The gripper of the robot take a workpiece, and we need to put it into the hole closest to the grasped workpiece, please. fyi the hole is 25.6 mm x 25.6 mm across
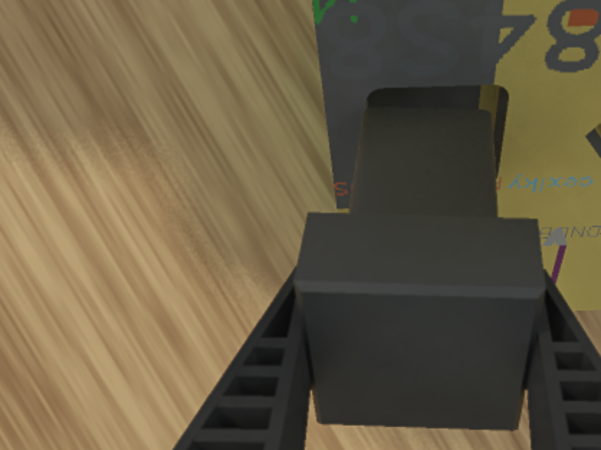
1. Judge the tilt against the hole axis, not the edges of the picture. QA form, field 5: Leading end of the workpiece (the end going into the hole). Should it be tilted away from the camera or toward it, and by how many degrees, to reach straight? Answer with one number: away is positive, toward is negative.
-9.3°
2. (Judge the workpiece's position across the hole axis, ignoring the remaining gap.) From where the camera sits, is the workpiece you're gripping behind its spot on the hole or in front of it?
Behind
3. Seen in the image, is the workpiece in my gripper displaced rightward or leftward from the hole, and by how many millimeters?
Leftward, 2.1 mm
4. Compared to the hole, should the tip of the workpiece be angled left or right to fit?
Left.
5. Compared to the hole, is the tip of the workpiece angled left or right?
Right.
